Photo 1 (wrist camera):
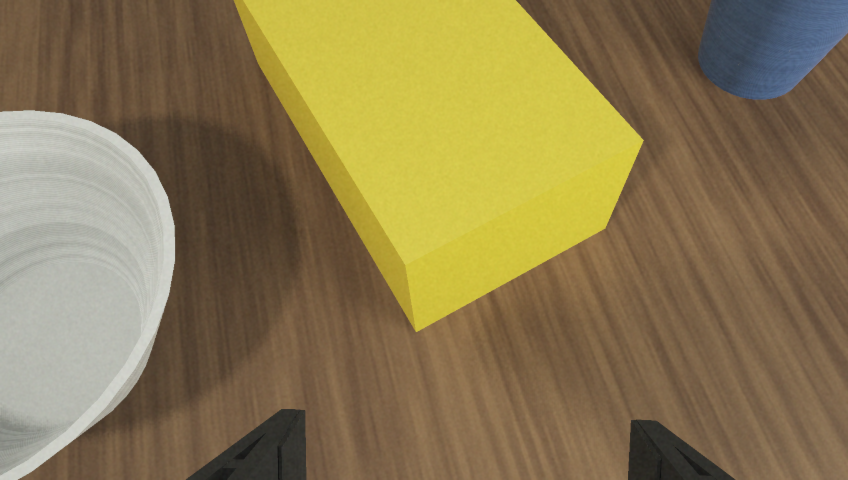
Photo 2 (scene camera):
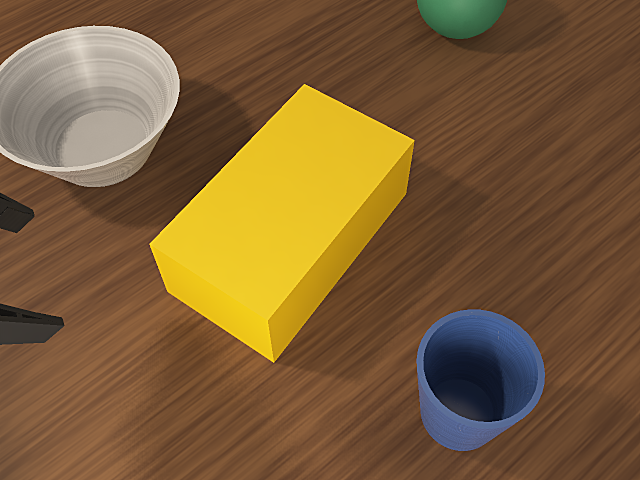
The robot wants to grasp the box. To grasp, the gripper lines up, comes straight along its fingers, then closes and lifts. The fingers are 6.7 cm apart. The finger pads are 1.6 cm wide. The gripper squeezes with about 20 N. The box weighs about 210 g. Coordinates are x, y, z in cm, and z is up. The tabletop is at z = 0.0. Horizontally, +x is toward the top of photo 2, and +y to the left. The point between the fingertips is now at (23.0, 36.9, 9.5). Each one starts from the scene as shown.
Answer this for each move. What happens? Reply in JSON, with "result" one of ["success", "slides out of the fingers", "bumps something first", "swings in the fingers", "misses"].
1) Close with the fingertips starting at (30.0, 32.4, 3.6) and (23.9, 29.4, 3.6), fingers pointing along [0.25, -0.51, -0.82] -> {"result": "slides out of the fingers"}
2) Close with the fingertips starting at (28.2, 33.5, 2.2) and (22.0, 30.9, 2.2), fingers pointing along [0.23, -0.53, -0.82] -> {"result": "misses"}
